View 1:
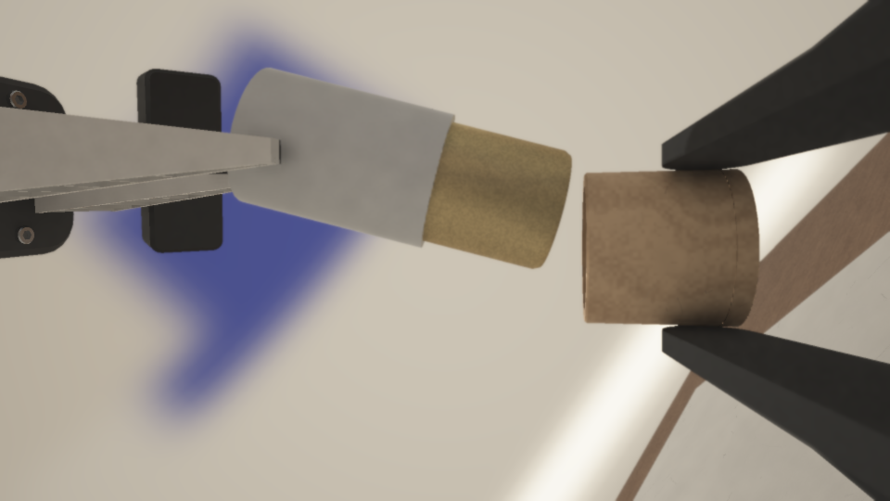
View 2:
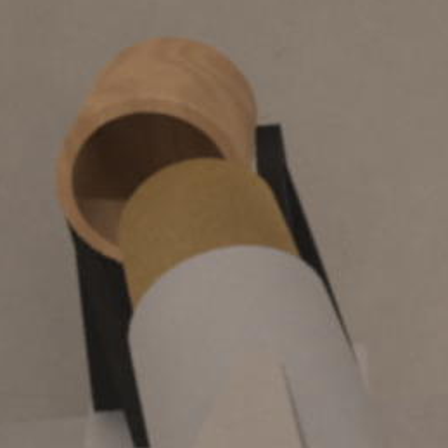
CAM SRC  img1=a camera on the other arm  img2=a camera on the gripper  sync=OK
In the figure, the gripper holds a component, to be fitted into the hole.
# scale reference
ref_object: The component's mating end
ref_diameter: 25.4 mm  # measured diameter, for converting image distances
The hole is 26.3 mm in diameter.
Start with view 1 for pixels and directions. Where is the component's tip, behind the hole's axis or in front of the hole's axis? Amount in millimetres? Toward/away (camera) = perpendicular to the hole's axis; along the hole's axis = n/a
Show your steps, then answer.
View 1: leading end at [553, 211], hole at [584, 247]
View 2: leading end at [197, 222], hole at [151, 186]
Let g be the gap along the axis, d the offset away from view 1's camera, and s the offset downward in view 1
s ≈ -7.7 mm
In view 1 it looks 6.2 mm out along the axis: 1.0 g + 0.03 d = 6.2
In view 2 it looks 3.5 mm out along the axis: 0.46 g - 0.81 d + 0.35 s = 3.5
Solving: g = 6.3 mm, d = -4.1 mm
Final answer: 4.1 mm in front
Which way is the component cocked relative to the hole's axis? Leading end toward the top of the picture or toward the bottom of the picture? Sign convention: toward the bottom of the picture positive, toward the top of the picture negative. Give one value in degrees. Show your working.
Leading end at [553, 211]
50 mm back along its center line: [322, 152]
If it were straight, that would be at [328, 214]
The difference has a component of 58.6 px toward the top of the picture
At about 4.59 px/mm, that's 58.6 / 4.59 = 12.8 mm
Its rear end leans asin(12.8 / 50) = 15° that way, so its leading end points toward the bottom of the picture
Final answer: 15
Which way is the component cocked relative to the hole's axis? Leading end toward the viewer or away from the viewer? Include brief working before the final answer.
If it were straight, the component would be seen about 91° from end-on
It's seen about 82° from end-on
Its rear end leans 91 - 82 = 9° toward the viewer, so its leading end points away from the viewer
Final answer: Away
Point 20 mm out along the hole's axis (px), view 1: [490, 247]
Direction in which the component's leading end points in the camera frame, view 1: [0.97, 0.25, -0.02]
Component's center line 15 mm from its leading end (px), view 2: [216, 282]
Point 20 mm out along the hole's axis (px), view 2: [132, 247]
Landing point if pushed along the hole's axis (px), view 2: [201, 204]
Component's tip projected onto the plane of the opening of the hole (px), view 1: [584, 211]
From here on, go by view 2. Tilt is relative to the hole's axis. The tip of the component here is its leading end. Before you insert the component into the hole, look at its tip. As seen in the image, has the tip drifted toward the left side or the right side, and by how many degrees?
The left side, 17 degrees
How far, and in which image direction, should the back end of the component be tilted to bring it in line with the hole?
17° to the left
